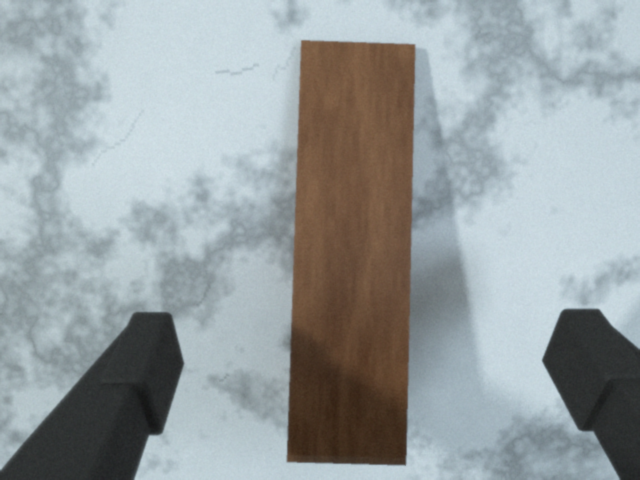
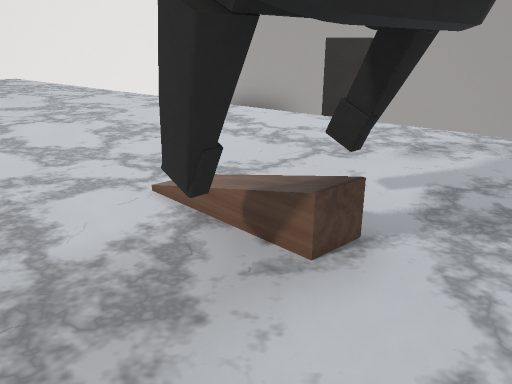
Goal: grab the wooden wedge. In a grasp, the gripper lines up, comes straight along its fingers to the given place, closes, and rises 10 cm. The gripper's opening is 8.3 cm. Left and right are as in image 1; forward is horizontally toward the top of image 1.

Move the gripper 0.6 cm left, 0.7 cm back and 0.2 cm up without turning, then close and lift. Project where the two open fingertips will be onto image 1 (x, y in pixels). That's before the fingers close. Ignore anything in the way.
(150, 370) and (524, 367)

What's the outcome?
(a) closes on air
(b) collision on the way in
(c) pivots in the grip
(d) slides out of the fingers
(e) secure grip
a

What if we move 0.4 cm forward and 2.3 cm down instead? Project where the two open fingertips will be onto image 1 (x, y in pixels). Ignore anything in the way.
(204, 293) and (508, 291)
